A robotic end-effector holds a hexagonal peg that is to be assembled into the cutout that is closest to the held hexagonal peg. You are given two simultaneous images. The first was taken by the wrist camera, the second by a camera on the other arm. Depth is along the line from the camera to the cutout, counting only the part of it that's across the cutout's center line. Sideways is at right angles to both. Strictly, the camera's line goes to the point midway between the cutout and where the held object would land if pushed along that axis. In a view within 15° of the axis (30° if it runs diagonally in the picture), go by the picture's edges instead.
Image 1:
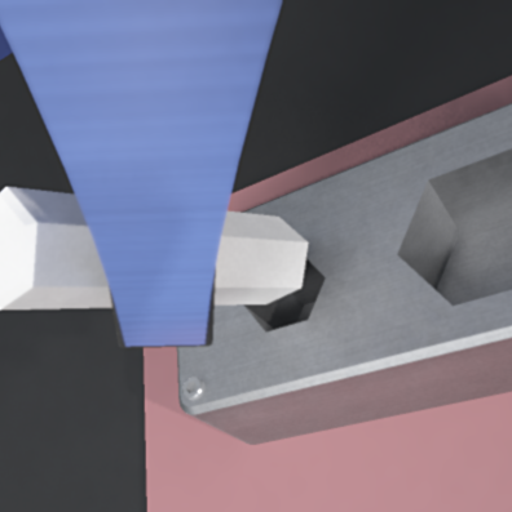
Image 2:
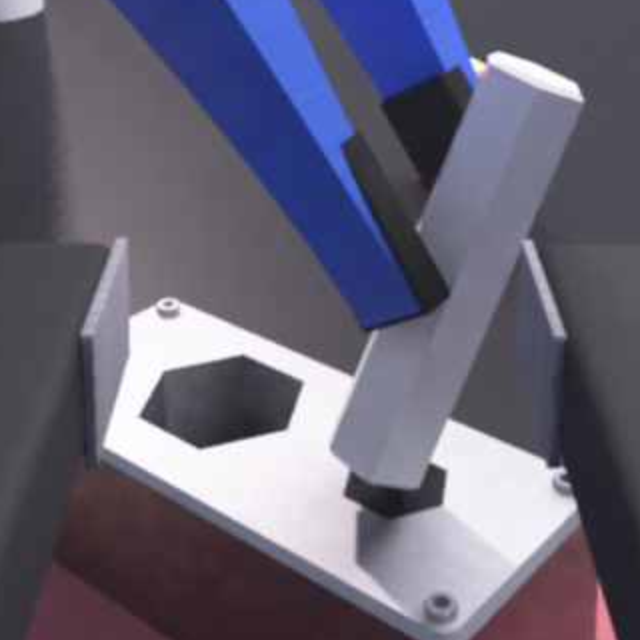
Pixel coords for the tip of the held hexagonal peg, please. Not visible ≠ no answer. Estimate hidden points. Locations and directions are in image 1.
[275, 261]
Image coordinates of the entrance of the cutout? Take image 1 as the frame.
[283, 291]
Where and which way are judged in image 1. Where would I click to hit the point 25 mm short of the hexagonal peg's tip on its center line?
[200, 257]
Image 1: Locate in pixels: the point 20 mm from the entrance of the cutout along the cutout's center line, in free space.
[239, 253]
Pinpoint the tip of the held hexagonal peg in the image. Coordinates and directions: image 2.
[372, 461]
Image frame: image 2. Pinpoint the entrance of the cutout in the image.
[396, 483]
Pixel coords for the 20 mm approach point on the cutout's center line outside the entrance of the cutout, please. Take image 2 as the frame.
[395, 379]
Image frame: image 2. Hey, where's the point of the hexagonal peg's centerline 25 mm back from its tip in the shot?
[428, 330]
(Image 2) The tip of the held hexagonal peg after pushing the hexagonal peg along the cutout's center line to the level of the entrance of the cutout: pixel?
[373, 492]
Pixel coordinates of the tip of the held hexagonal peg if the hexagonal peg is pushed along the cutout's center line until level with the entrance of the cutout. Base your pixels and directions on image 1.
[287, 272]
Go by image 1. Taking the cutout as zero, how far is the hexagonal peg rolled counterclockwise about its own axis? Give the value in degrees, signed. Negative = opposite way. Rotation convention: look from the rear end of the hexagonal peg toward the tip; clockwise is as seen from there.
2
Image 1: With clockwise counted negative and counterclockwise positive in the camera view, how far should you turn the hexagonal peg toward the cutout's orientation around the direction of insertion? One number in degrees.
-2°
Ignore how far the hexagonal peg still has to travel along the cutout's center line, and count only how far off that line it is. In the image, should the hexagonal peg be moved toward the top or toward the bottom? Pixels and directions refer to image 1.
Bottom
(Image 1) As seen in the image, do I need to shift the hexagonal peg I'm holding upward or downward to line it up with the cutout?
downward
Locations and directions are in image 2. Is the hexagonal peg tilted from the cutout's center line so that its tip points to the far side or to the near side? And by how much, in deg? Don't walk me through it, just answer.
8° to the near side
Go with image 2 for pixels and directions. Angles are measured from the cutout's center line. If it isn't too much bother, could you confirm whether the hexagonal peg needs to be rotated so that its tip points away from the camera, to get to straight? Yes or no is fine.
Yes
